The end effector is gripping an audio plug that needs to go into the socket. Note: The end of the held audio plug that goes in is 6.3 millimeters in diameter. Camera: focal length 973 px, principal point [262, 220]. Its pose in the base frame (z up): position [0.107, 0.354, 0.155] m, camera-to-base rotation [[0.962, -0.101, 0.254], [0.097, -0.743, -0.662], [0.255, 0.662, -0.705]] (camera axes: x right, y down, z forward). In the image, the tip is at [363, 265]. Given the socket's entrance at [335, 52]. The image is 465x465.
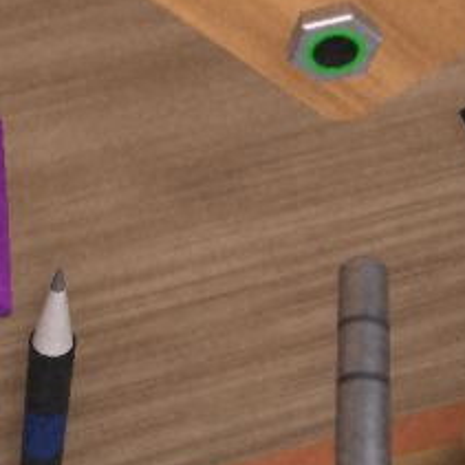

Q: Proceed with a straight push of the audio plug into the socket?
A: No. Swing the audio plug's rear end 7° right, pivoting on its tip. Then push it straight in.
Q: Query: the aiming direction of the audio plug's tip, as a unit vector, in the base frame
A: [0.29, 0.23, -0.93]
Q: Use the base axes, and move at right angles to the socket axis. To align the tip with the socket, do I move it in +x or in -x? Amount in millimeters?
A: 0.5 mm +x
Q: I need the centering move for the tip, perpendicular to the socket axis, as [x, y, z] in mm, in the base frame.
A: [0.5, -0.2, 0.1]
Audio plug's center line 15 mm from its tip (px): [363, 372]
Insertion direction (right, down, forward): [-0.06, -0.81, 0.58]
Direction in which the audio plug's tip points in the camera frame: [0.06, -0.82, 0.57]
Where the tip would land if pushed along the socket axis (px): [331, 51]
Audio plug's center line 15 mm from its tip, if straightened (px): [379, 371]
